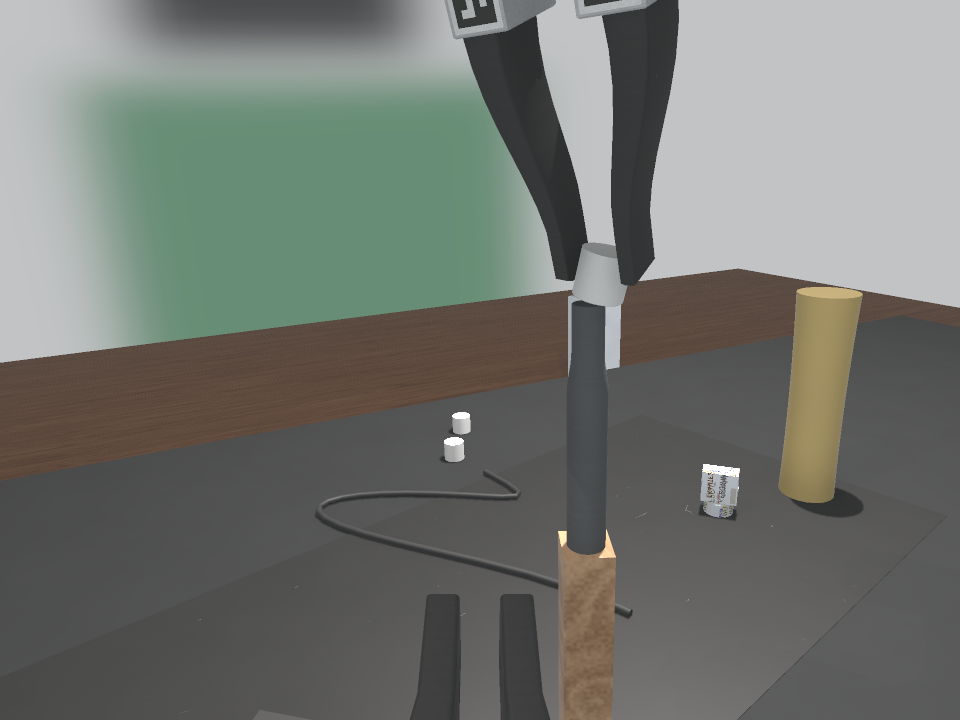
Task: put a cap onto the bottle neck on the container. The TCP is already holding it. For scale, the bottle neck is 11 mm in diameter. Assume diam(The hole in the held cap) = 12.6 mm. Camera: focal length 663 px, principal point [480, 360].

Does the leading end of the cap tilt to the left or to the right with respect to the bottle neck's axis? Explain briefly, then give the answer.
Leading end at [597, 297]
10 mm back along its center line: [604, 267]
If it were straight, that would be at [597, 266]
The difference has a component of 6.7 px to the right
At about 3.21 px/mm, that's 6.7 / 3.21 = 2.1 mm
Its upper end leans asin(2.1 / 10) = 12° that way, so its leading end points to the left
Final answer: left

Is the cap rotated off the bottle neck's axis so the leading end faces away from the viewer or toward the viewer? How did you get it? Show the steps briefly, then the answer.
Leading end at [597, 297]
10 mm back along its center line: [604, 267]
If it were straight, that would be at [597, 266]
The difference has a component of 0.5 px toward the viewer
At about 0.51 px/mm, that's 0.5 / 0.51 = 1.0 mm
Its upper end leans asin(1.0 / 10) = 6° that way, so its leading end points away from the viewer
Final answer: away

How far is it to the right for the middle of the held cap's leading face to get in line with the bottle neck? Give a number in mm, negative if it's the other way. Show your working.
Leading end at [597, 297], bottle neck at [588, 303]
Gap along the axis ≈ 2.4 mm
Pushed straight on, it lands at [597, 304]
Its miss has a component of 8.8 px to the right
Scale that way ≈ 3.12 px/mm
Offset = 8.8 / 3.12 = 2.8 mm
Final answer: -2.8

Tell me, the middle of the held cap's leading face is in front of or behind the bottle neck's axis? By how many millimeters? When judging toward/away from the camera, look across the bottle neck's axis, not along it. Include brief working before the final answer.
Leading end at [597, 297], bottle neck at [588, 303]
Gap along the axis ≈ 2.4 mm
Pushed straight on, it lands at [597, 304]
Its miss has a component of 1.3 px toward the viewer
Scale that way ≈ 0.66 px/mm
Offset = 1.3 / 0.66 = 2.0 mm
Final answer: 2.0 mm in front

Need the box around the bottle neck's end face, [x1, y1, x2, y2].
[571, 299, 605, 306]

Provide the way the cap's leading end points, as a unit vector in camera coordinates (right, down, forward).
[-0.15, 0.90, 0.42]
